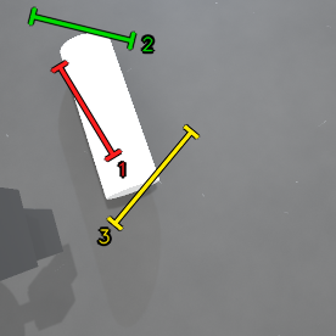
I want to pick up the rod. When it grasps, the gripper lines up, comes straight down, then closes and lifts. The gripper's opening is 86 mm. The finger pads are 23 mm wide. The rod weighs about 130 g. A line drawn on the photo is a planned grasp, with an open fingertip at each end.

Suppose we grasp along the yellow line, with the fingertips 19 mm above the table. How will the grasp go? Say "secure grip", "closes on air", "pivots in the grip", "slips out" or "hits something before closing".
slips out
